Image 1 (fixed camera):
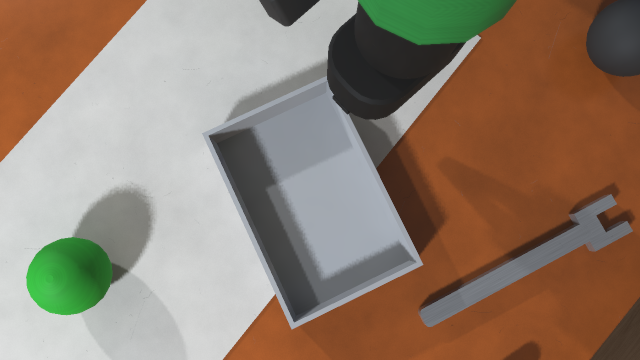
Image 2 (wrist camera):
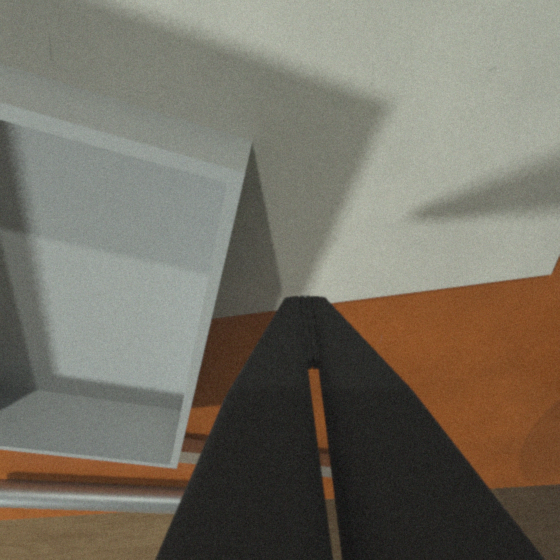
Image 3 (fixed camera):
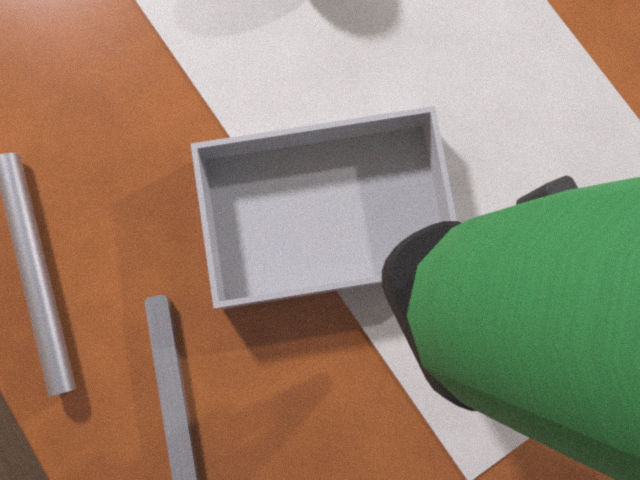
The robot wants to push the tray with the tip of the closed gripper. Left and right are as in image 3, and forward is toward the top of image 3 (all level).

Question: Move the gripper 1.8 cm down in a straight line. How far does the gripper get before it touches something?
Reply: All the way
